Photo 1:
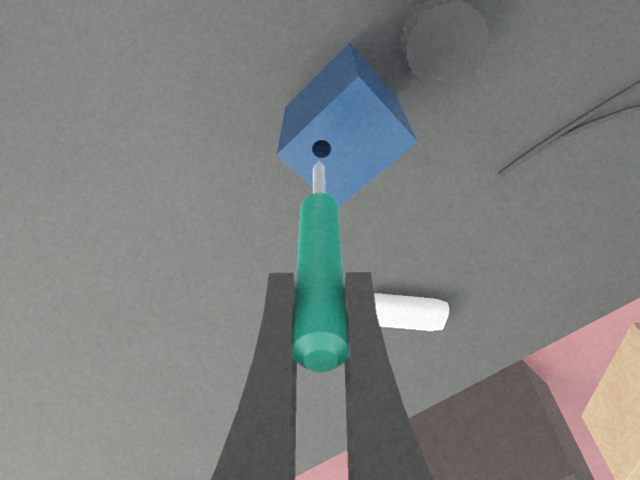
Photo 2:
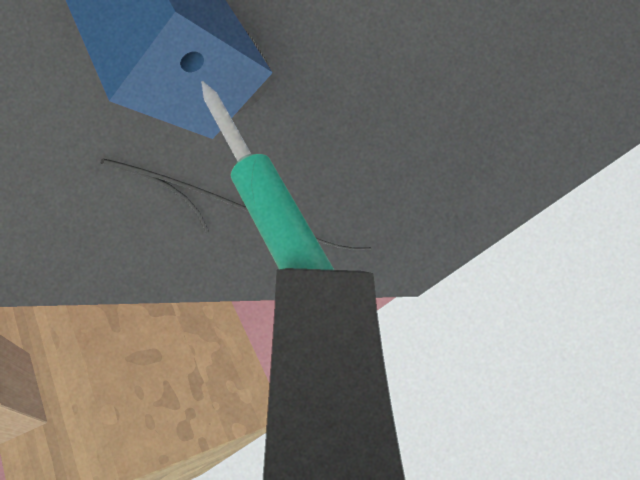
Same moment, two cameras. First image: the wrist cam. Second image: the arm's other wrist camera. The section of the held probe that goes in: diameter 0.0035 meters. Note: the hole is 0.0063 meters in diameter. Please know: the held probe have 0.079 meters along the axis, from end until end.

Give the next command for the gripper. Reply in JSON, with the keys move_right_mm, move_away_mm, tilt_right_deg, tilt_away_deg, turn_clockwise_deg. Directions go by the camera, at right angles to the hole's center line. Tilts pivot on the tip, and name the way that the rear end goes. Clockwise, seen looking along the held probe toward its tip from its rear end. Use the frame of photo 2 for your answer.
{"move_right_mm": 0.1, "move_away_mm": 1.0, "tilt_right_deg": 0, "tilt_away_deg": 0, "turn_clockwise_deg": 0}
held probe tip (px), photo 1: (318, 161)
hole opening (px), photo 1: (321, 149)
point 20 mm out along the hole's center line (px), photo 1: (322, 177)
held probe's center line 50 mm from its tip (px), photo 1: (319, 258)
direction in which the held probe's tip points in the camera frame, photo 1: [-0.01, -0.56, 0.83]
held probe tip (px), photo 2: (202, 82)
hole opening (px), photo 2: (192, 62)
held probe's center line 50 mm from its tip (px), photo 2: (293, 245)
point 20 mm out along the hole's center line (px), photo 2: (222, 117)
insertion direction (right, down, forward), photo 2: [-0.47, -0.80, 0.38]
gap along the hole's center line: 8.4 mm
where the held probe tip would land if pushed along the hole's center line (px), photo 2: (190, 59)
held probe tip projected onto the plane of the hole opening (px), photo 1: (318, 150)
